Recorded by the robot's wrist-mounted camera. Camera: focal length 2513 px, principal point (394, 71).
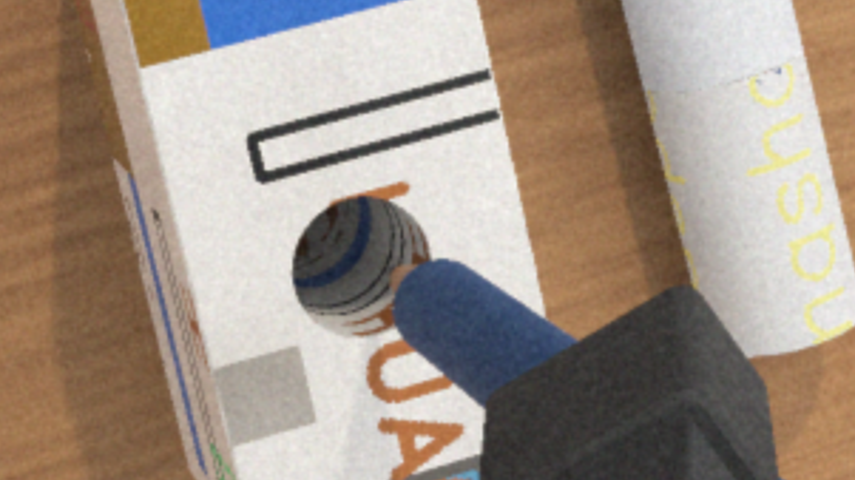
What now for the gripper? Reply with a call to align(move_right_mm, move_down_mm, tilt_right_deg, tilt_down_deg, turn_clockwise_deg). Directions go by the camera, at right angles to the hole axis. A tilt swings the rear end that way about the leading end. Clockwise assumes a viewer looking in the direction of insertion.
align(-1.3, 1.0, 0, 0, 0)
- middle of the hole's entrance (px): (362, 267)
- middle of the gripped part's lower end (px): (392, 270)
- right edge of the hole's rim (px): (431, 264)
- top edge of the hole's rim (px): (362, 196)
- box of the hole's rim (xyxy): [292, 197, 431, 338]
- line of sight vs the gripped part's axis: 18°
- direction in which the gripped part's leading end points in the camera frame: [-0.25, -0.11, 0.96]
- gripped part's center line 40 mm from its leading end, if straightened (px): (519, 367)
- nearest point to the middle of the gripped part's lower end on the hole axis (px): (379, 281)
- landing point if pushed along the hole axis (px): (374, 257)
